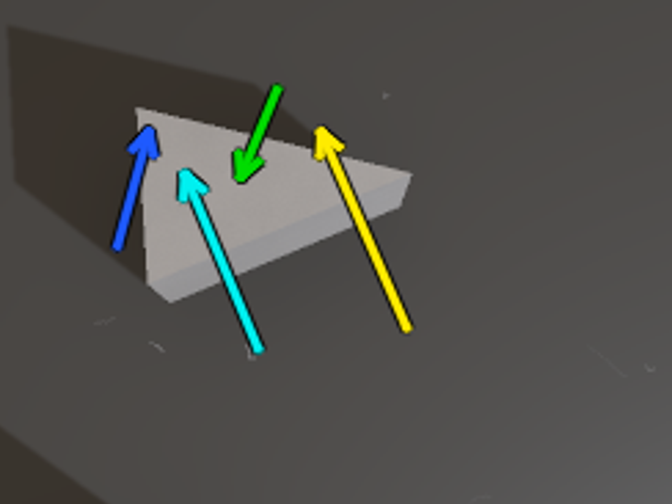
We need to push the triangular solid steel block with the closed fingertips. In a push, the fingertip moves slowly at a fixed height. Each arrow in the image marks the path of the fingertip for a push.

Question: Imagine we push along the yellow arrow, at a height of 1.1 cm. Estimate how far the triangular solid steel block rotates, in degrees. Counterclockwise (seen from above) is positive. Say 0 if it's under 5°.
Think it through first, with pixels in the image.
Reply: The push goes from (407, 328) to (320, 131).
In the image, it goes mostly up.
The center of mass is at (238, 204). Projected to the push's height, it's at (240, 211).
The push's line passes right of the center of mass.
Pushing up, right of the center of mass, turns it counterclockwise.
Answer: 45
